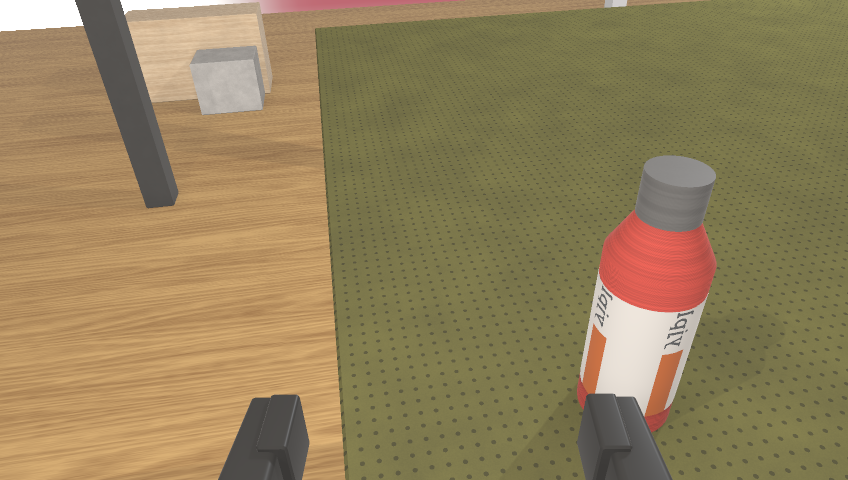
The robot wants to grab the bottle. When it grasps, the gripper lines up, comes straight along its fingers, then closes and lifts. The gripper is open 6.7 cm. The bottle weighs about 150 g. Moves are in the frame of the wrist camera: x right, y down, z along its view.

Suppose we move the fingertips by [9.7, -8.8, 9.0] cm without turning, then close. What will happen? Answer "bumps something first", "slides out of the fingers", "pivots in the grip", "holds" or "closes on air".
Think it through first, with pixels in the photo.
Open fingertips: [594, 128] and [764, 125]
Their height above the table: 16.0 cm
Way in: clear.
Between the pads: nothing. They close 1.1 cm to the side of it.
Answer: closes on air

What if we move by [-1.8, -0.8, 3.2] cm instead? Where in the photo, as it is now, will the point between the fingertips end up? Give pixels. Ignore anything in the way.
[377, 358]

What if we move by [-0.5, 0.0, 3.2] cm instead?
[423, 385]
